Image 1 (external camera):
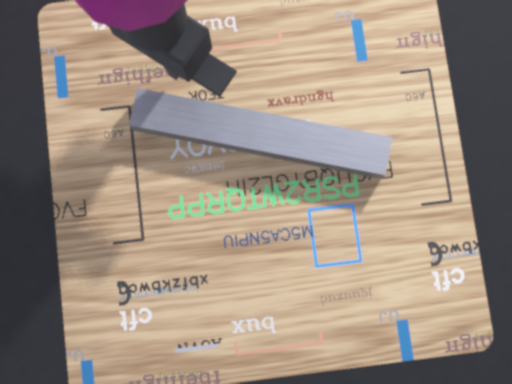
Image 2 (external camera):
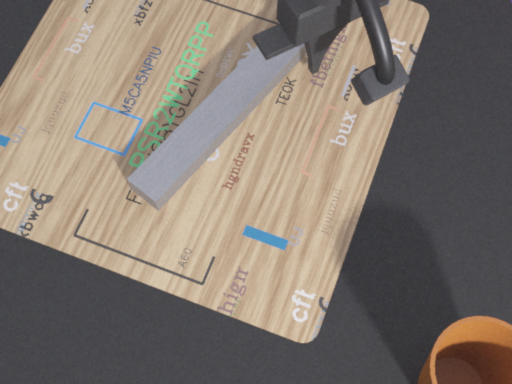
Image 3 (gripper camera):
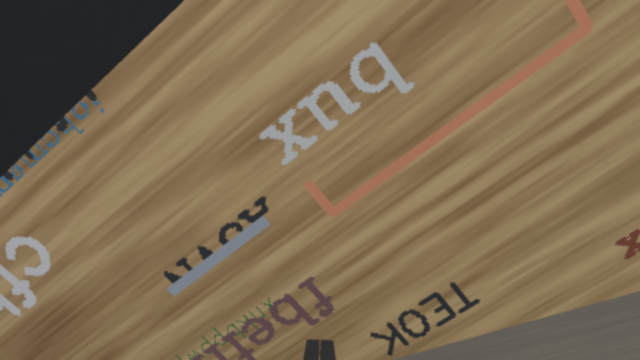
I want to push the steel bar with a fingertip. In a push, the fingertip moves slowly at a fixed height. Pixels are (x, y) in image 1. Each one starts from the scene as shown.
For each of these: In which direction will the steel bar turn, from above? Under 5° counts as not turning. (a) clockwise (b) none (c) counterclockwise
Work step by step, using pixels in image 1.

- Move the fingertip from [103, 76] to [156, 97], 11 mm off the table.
Center of mass: [260, 133]
Looking along the push, its line passes 4 mm right of the center of mass.
That leaves almost no lever to turn it.
Answer: b

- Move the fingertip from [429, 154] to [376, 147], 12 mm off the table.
Center of mass: [260, 133]
The line of the push goes through the center of mass.
That leaves almost no lever to turn it.
Answer: b
